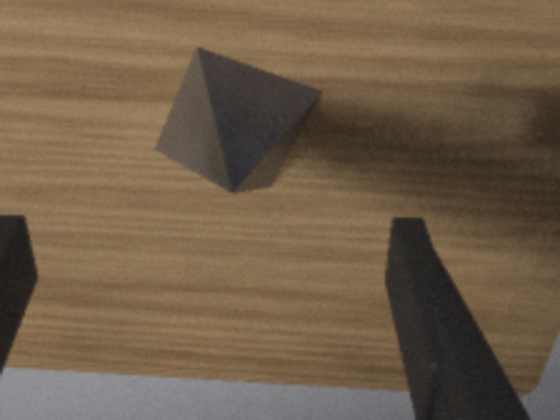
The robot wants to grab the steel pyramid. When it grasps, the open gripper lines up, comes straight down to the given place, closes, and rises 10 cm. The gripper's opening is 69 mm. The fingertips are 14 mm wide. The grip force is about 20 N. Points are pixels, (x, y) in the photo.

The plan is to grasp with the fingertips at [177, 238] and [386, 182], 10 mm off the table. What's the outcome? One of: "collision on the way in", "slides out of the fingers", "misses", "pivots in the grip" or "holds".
misses
